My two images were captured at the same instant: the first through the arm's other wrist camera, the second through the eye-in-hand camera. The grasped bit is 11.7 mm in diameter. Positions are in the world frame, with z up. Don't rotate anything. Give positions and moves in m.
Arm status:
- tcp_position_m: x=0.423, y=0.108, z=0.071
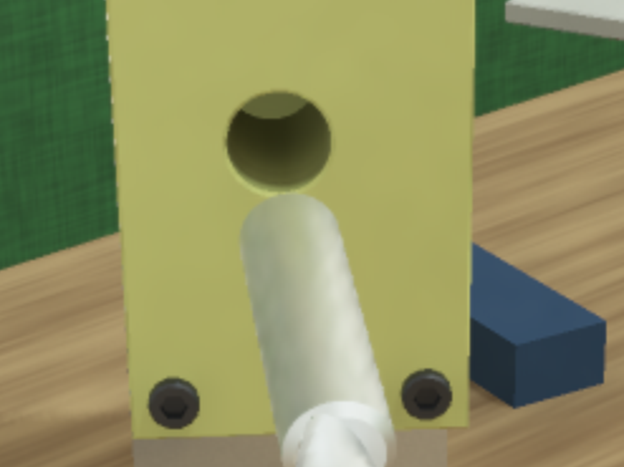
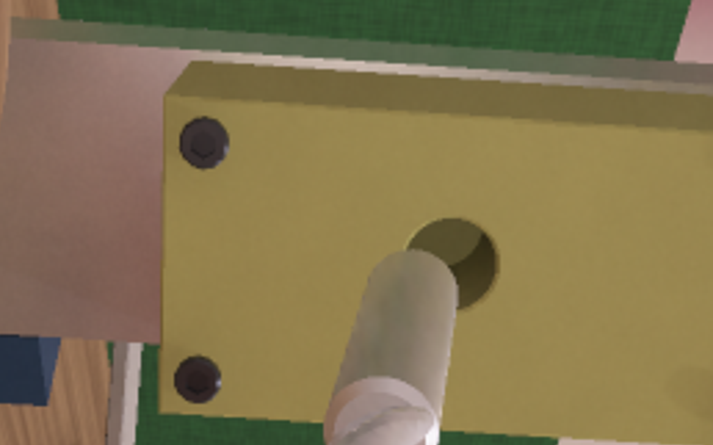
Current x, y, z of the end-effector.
x=0.423, y=0.108, z=0.071

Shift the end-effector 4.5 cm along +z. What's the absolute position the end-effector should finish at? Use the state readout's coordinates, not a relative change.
x=0.423, y=0.108, z=0.116
